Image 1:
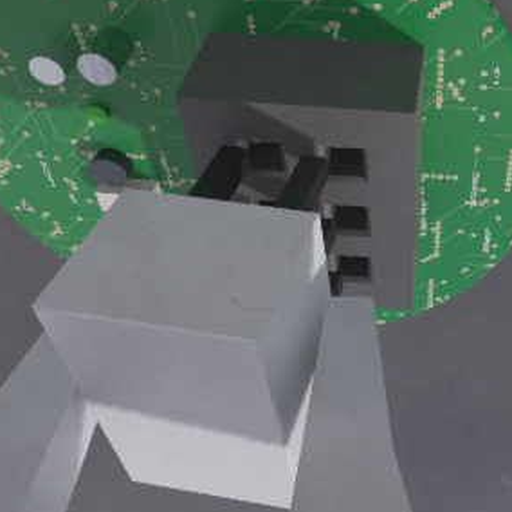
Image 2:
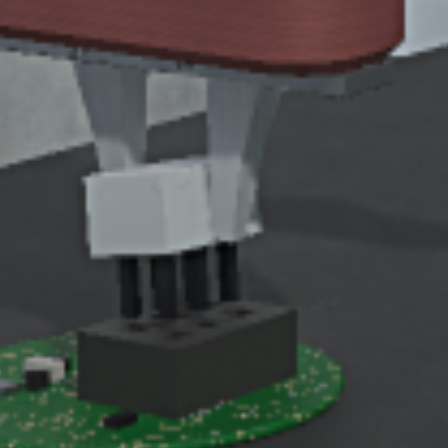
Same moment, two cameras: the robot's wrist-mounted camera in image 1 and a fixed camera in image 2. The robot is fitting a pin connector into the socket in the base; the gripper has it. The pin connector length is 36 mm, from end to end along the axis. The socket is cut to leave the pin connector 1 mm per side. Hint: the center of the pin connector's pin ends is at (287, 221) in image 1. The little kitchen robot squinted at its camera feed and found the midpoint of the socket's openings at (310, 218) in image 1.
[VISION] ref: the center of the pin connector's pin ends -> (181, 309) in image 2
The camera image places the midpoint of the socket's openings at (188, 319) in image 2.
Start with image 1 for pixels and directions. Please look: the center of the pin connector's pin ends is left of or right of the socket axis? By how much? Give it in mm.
3.3 mm left
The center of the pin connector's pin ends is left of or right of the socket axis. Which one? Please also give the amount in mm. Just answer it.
3.3 mm left
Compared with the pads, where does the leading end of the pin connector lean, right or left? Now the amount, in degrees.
9 degrees right
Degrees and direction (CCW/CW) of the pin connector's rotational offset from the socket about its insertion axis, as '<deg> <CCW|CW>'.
3 CCW
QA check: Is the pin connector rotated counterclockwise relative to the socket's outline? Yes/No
Yes
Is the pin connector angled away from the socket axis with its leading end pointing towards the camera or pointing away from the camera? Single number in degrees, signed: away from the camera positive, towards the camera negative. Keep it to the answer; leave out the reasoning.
1
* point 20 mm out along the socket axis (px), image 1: (283, 322)
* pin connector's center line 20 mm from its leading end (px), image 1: (236, 321)
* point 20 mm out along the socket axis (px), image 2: (187, 239)
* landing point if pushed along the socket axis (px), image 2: (181, 316)
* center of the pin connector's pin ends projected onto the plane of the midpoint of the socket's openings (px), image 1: (289, 212)
